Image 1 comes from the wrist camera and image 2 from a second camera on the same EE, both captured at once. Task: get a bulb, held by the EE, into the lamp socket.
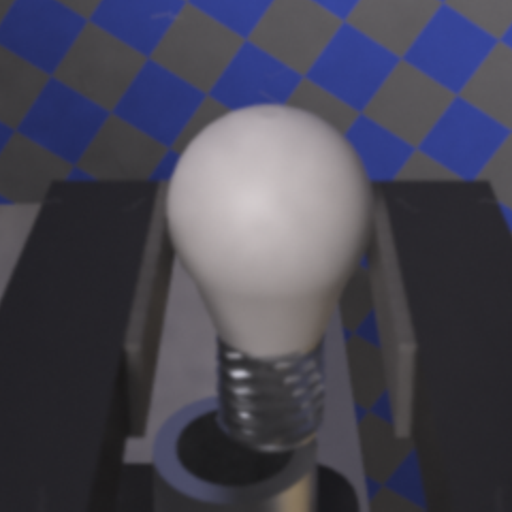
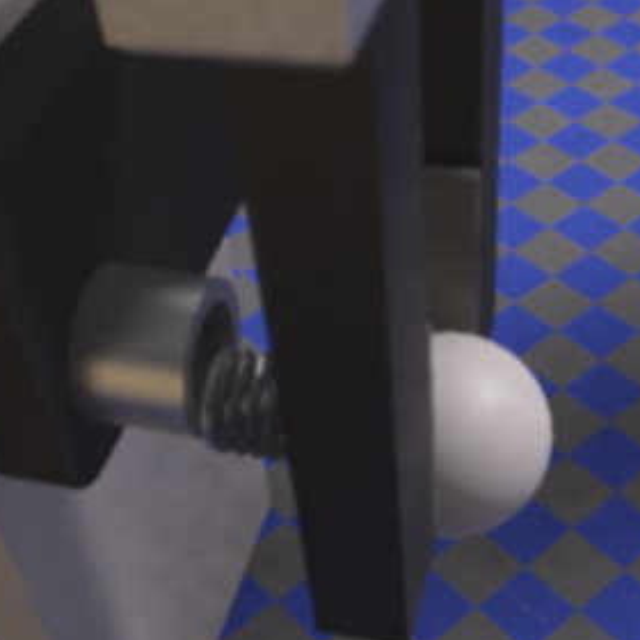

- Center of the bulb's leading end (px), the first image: (270, 419)
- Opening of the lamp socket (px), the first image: (235, 444)
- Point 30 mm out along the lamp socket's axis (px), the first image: (232, 230)
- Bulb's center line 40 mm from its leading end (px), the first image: (270, 128)
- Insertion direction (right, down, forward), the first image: [0.00, 0.97, 0.26]
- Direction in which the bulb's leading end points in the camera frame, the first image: [0.00, 0.97, 0.26]
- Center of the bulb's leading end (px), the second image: (219, 398)
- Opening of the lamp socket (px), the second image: (213, 359)
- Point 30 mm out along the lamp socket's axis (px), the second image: (442, 394)
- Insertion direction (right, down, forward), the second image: [-0.97, -0.16, 0.19]
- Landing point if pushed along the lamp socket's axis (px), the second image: (204, 395)
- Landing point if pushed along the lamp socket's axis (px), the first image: (270, 432)
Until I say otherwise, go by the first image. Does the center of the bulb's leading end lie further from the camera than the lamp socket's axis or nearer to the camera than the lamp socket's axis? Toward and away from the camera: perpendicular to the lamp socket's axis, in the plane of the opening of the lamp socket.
Further
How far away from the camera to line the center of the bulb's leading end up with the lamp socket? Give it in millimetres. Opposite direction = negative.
-2.2
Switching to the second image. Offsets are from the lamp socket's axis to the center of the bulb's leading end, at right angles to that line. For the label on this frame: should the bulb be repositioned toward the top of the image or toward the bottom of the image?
Top
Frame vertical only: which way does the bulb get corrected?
Toward the top
